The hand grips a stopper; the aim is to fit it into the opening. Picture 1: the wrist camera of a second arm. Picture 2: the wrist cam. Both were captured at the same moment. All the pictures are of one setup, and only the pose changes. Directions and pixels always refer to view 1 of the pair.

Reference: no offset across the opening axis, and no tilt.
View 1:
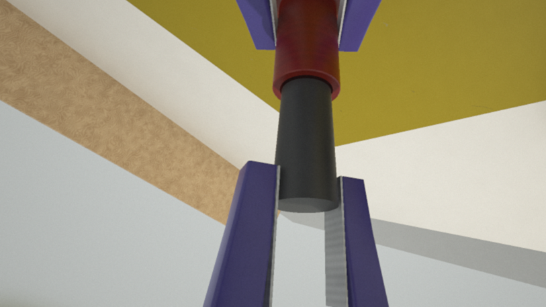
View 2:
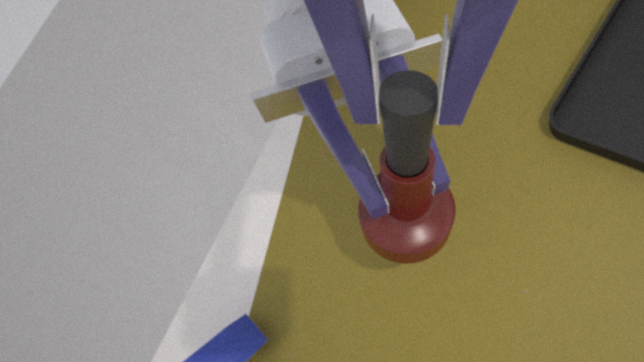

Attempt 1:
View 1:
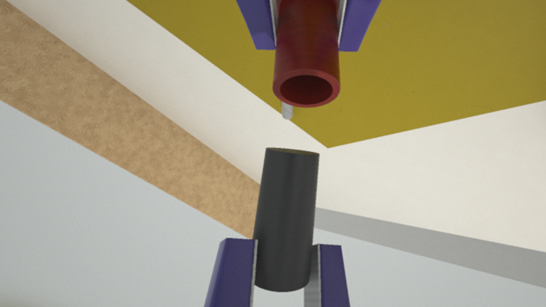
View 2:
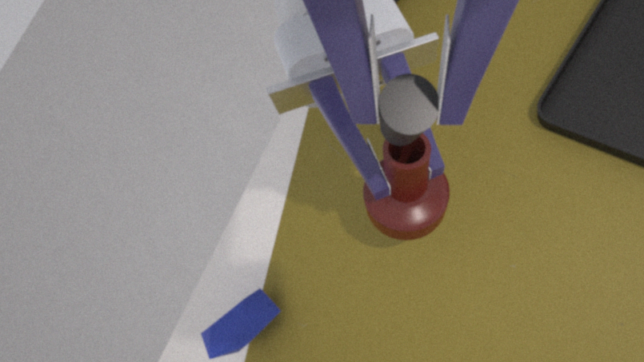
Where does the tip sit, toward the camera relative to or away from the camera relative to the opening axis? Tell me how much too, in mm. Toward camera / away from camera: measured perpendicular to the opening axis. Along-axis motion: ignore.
Away, 1.8 mm
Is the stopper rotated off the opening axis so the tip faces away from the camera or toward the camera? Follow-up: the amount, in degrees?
Toward, 26°
